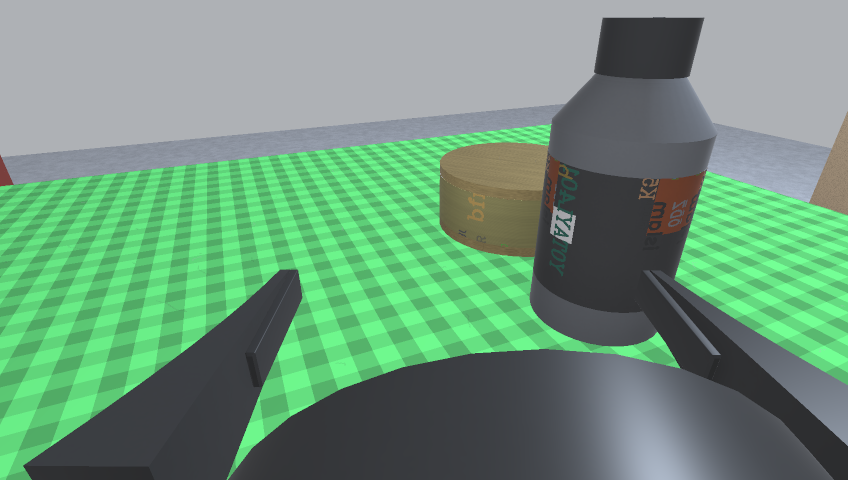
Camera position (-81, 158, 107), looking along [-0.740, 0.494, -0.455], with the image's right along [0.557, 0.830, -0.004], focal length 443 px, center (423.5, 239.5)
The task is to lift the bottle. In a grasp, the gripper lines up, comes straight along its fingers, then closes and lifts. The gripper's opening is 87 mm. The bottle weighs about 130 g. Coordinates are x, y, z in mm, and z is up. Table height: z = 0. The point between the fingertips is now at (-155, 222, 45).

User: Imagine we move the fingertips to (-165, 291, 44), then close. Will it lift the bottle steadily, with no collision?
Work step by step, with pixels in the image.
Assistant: Open fingertips: (481, 213) and (727, 213)
Their height above the table: 44 mm
Way in: clear.
The fingers overlap it by 19 mm from their tips.
Width at the pads: 47 mm
Once gripped, the pads press on it about 20° from head-on.
Weight: about 130 g
Center of mass: (613, 204)
The pads can hold that.
Answer: Yes
